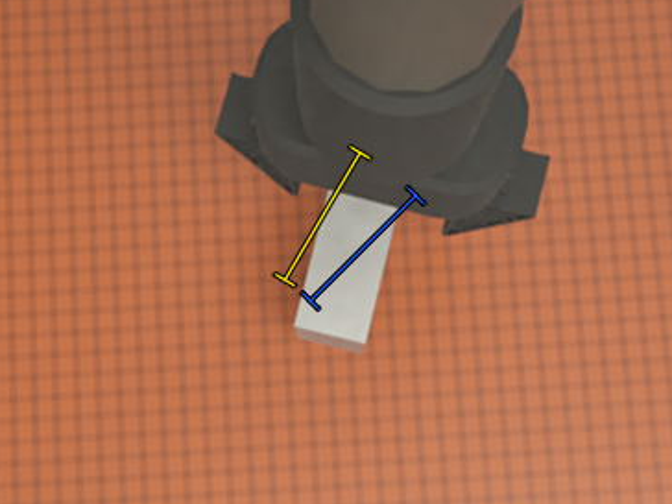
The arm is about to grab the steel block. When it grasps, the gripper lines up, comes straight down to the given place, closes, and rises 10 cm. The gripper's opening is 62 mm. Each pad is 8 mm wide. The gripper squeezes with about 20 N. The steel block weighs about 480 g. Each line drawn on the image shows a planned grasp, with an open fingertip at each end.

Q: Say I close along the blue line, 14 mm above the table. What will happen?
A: A finger hits the steel block on the way in.
